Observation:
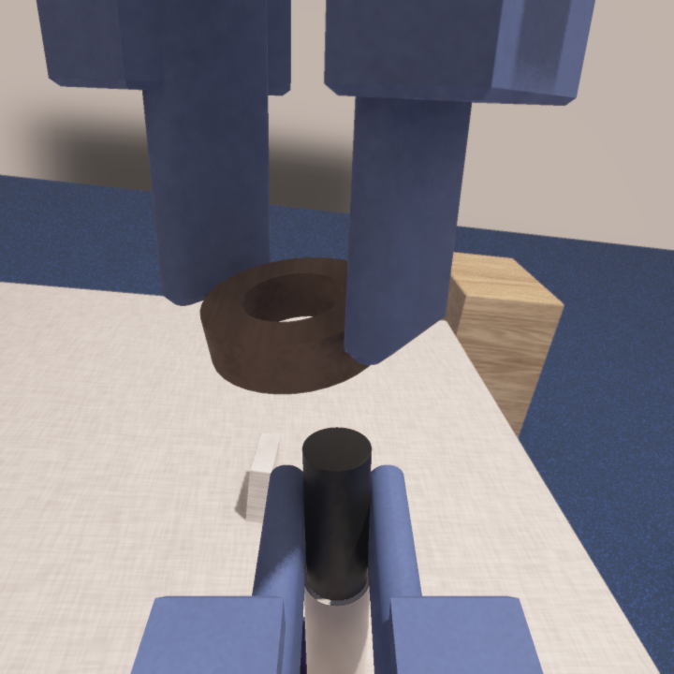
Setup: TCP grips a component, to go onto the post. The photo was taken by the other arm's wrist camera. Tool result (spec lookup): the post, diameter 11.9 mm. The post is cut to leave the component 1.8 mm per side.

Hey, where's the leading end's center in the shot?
[299, 341]
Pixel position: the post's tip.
[337, 447]
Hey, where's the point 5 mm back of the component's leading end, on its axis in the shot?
[295, 314]
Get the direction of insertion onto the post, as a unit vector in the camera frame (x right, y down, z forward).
[0.00, 0.89, 0.45]
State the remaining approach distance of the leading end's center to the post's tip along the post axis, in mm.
18 mm
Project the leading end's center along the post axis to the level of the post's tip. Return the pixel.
[302, 434]
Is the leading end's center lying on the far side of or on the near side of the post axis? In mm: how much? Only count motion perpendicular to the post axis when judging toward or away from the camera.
Far side, 4 mm
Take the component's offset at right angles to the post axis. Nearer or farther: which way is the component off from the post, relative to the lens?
Farther
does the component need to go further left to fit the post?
no
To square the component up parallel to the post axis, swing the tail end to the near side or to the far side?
Far side
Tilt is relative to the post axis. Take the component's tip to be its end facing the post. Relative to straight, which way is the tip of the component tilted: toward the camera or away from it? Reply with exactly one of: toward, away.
away
